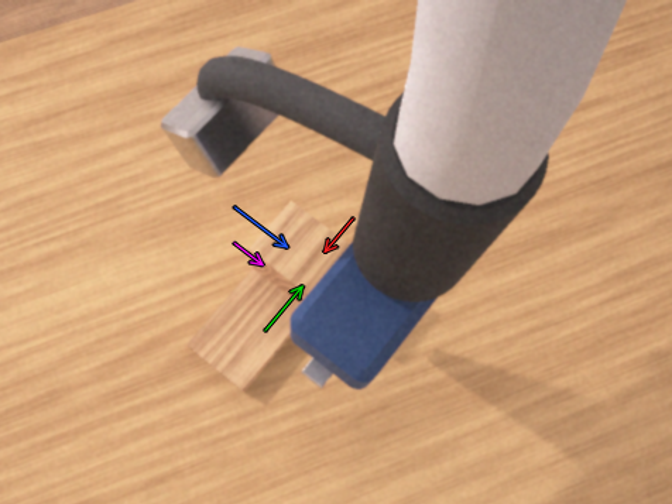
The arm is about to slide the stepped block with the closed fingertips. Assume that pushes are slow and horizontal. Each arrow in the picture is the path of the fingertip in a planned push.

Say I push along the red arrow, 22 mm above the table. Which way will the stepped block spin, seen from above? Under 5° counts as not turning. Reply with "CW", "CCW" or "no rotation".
no rotation
